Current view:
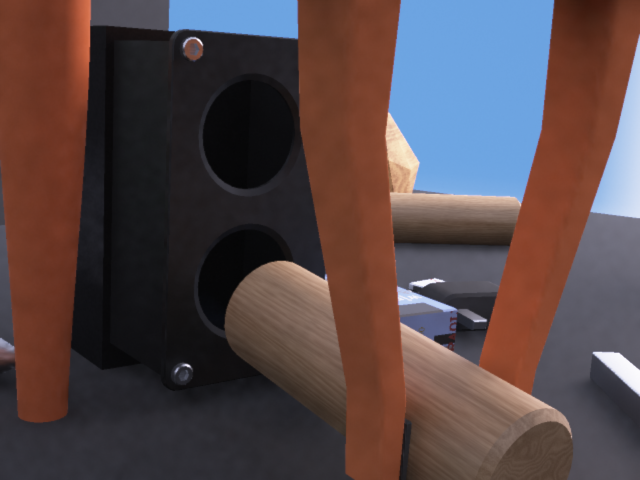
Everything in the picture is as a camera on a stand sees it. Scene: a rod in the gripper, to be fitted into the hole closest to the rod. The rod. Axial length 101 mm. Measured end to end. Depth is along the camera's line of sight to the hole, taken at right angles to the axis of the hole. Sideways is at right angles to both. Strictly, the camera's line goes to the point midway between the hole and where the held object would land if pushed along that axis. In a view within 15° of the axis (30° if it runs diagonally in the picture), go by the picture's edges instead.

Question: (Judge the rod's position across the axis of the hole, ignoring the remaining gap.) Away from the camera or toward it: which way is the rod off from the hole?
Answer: toward

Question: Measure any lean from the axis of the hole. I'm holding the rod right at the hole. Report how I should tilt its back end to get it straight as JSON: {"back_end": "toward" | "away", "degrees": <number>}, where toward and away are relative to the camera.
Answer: {"back_end": "toward", "degrees": 3}

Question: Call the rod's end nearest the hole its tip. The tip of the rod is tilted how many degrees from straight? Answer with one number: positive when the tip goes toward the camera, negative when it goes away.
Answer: +3°

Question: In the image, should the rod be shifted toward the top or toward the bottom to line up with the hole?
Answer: Toward the top

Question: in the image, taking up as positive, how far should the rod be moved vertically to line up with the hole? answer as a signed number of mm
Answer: +5.1 mm

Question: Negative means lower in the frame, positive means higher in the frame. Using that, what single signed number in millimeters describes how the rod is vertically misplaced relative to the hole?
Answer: -5.1 mm

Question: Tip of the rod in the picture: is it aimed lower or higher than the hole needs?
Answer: higher
